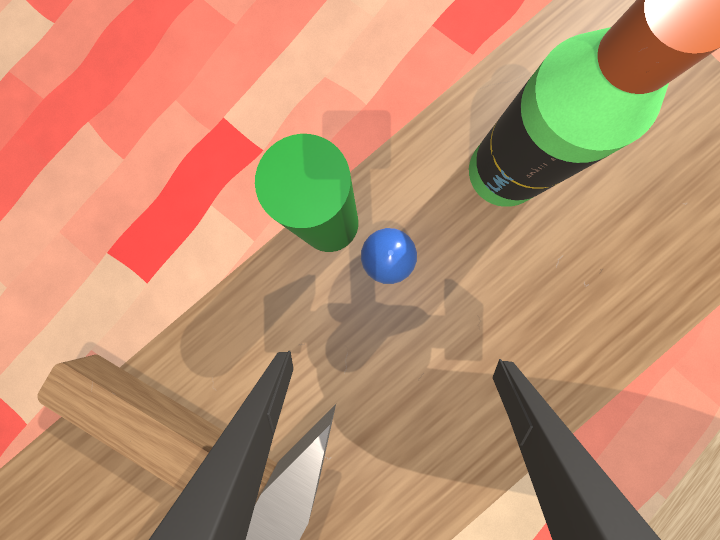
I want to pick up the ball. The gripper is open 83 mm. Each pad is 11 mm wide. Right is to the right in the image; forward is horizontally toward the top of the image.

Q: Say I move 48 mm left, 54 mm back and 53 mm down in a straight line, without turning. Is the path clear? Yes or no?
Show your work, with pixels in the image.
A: Path of the gripper's tip: (392, 364) to (303, 432)
Height above the table: 81 mm to 28 mm
Nothing is in the way.
Answer: Yes
